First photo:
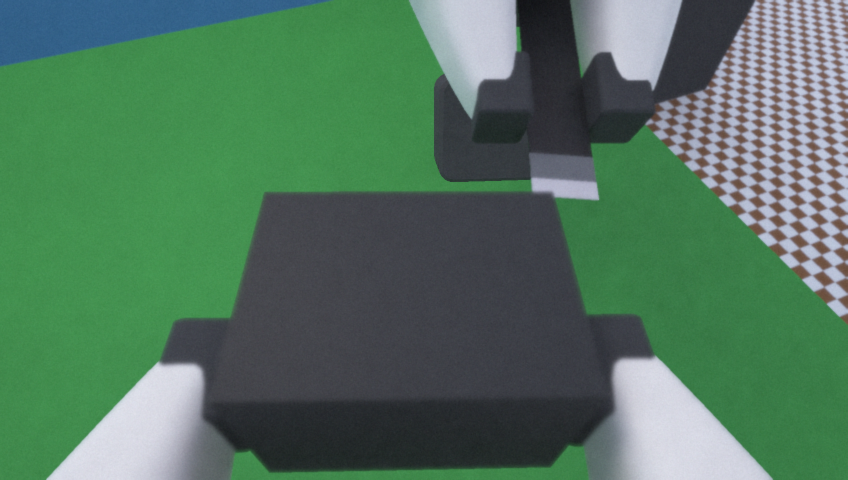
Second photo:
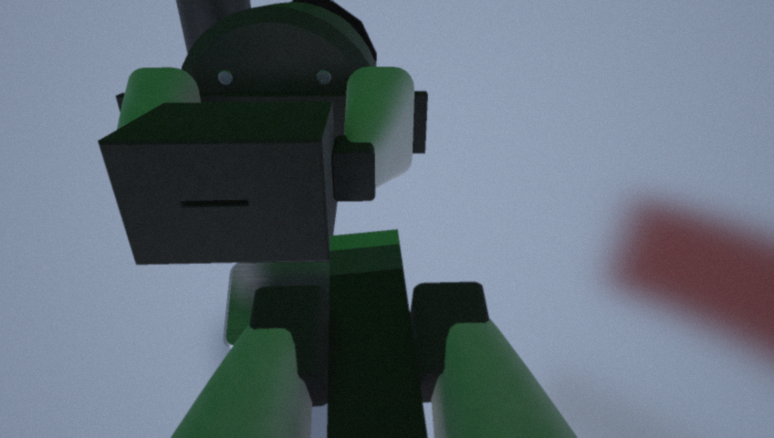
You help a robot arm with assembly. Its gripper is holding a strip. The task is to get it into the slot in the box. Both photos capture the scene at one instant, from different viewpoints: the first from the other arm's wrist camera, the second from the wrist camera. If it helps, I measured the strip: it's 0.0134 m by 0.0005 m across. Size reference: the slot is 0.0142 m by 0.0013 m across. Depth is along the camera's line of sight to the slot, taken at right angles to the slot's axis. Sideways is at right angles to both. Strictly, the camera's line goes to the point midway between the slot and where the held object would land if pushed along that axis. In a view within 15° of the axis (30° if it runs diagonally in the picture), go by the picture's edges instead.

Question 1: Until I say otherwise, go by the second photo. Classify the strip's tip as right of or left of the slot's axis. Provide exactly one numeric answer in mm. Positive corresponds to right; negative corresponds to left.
30
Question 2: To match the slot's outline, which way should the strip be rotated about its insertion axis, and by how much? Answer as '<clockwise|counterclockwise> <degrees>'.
clockwise 4.2
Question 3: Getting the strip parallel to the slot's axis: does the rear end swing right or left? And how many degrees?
left, 8.0 deg
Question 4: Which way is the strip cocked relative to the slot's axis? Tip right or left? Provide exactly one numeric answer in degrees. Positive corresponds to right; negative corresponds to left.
-8.0
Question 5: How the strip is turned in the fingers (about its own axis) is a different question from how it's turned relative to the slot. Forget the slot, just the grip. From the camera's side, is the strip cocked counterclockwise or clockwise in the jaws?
counterclockwise
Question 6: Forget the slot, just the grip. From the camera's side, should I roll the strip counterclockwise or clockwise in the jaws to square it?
clockwise
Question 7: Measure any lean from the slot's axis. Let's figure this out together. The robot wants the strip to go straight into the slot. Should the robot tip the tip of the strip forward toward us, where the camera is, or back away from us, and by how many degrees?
Back away from us, 13.5 degrees.
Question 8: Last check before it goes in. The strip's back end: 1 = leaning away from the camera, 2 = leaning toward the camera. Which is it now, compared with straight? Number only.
1
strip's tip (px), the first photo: (565, 198)
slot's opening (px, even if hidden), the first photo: (402, 250)
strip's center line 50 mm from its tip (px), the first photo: (545, 16)
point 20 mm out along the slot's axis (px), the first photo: (403, 175)
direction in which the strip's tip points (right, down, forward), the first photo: [-0.03, 0.91, -0.42]
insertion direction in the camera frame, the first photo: [0.02, 0.77, -0.64]
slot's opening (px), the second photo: (214, 203)
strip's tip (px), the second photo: (364, 233)
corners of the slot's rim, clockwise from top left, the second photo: (180, 201), (247, 200), (248, 205), (182, 206)
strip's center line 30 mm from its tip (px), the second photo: (373, 378)
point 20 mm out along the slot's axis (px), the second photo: (180, 253)
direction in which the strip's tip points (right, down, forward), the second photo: [-0.08, -0.68, 0.73]
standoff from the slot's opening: 12 mm
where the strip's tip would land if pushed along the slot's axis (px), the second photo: (364, 206)
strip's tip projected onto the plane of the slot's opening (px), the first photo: (579, 245)
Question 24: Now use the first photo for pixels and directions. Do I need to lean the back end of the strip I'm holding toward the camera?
No.
